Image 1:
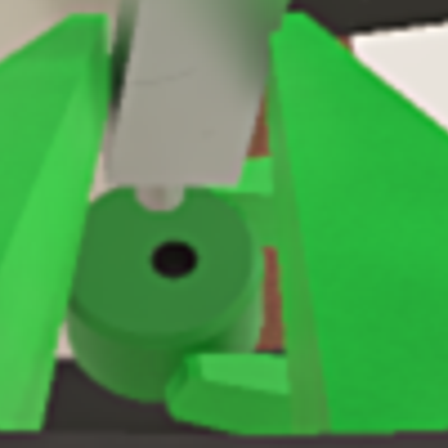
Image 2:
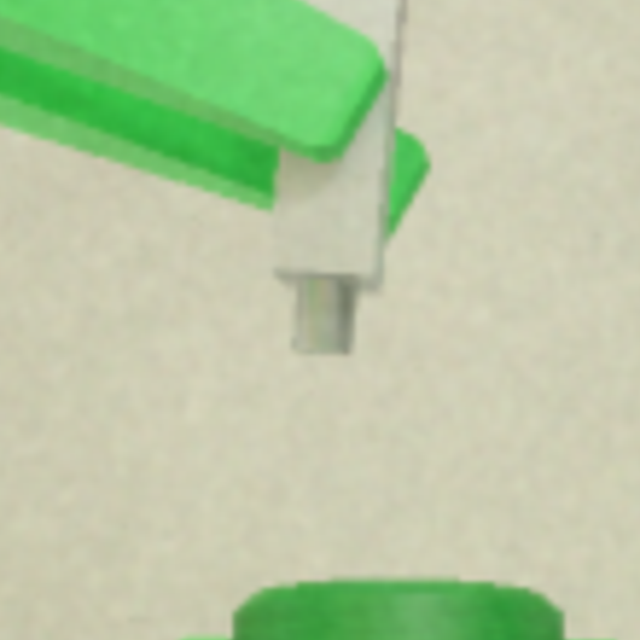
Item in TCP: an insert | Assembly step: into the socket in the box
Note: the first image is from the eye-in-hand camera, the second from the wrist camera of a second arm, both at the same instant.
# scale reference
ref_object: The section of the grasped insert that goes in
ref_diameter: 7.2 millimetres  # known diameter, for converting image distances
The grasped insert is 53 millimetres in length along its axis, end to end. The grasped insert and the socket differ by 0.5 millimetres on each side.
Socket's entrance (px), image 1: [174, 259]
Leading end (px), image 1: [158, 195]
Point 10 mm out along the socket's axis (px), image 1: [172, 226]
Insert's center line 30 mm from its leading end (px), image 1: [191, 47]
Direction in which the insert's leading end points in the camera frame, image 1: [-0.18, 0.83, 0.52]
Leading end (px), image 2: [321, 353]
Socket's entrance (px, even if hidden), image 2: [384, 596]
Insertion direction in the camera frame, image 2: [0.00, 0.98, -0.18]
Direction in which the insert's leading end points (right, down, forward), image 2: [-0.08, 1.00, 0.02]
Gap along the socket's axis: 28.9 mm
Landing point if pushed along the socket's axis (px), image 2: [318, 599]
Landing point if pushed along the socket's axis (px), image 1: [165, 296]
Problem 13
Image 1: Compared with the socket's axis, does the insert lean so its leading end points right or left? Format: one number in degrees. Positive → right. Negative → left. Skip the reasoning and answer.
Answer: -11
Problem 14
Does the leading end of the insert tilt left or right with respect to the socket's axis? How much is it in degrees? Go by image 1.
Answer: Left, 11°
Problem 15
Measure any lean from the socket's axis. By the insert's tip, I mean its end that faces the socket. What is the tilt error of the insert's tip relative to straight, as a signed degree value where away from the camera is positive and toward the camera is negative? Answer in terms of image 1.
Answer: -6°
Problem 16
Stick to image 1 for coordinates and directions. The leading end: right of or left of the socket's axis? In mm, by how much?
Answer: Left, 2.0 mm
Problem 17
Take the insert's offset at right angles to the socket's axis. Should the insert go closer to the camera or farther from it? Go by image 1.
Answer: Farther
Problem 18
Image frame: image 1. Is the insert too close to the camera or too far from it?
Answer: Too close
